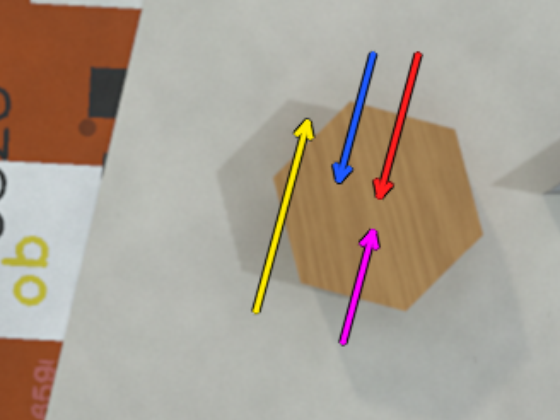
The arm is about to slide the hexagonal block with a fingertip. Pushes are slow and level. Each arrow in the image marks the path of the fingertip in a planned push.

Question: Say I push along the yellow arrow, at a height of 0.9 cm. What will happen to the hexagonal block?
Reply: It slides, and turns clockwise by about 25° (seen from above).

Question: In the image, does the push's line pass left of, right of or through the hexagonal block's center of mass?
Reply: Left of it

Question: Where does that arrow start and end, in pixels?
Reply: From (256, 310) to (307, 122)
